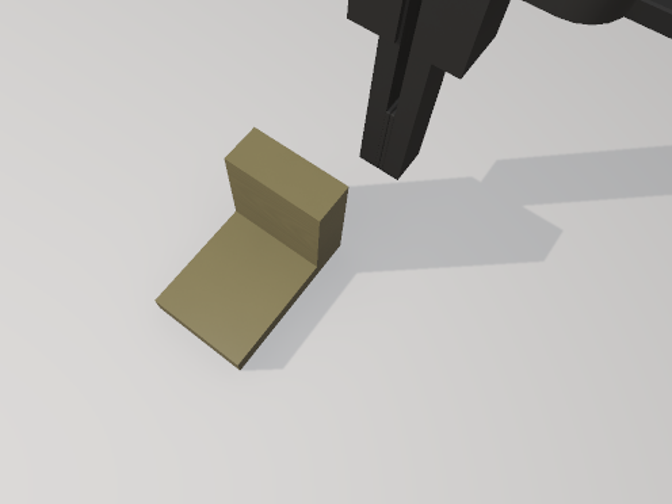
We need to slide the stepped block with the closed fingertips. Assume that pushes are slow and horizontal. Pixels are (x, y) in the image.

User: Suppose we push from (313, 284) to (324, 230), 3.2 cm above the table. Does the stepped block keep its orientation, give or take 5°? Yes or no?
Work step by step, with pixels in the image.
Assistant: In the image, it goes mostly up.
The center of mass is at (269, 234). Projected to the push's height, it's at (268, 220).
The push's line passes right of the center of mass.
Pushing up, right of the center of mass, turns it counterclockwise.
Answer: No
